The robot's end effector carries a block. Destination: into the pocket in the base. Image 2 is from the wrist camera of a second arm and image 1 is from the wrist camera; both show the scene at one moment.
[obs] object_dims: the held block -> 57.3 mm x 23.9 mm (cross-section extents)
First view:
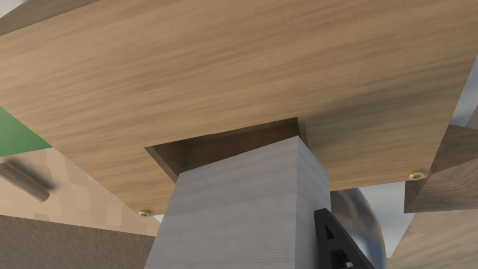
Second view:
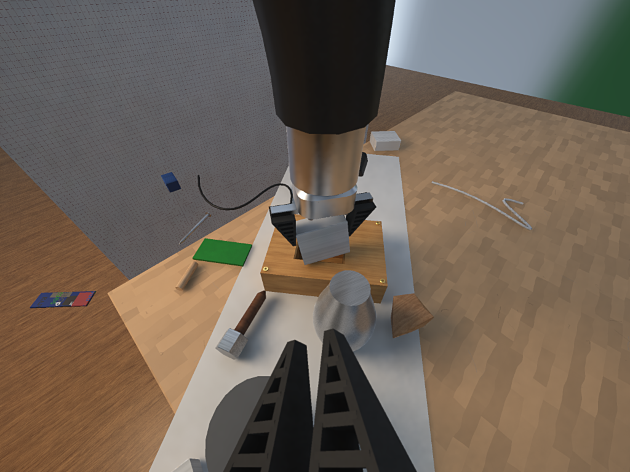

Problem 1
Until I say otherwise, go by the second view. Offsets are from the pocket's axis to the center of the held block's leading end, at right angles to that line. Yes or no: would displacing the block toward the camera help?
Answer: No

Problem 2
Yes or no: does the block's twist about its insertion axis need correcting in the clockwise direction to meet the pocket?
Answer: Yes

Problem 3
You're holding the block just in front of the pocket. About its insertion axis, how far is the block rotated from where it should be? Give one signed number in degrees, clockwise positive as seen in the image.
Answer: -20°

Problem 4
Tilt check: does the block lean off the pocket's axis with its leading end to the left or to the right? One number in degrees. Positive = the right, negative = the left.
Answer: 9

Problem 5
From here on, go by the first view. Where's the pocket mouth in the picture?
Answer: [230, 156]

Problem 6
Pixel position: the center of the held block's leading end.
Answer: [247, 172]

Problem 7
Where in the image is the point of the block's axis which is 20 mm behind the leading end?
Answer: [239, 219]

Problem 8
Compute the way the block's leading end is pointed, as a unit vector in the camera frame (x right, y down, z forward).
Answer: [0.17, -0.74, 0.65]

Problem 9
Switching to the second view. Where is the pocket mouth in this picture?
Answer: [320, 252]

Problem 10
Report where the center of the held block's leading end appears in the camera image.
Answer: [324, 252]

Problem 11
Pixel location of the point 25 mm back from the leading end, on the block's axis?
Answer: [322, 238]

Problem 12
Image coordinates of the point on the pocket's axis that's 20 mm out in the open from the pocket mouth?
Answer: [320, 241]

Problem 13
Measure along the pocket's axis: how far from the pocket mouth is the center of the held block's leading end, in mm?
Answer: 6.3 mm

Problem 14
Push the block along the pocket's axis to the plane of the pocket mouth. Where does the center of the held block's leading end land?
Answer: [324, 255]

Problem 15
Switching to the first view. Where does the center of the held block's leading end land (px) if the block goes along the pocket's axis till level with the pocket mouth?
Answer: [247, 159]

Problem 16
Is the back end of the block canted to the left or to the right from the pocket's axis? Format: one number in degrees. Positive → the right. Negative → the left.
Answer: -9
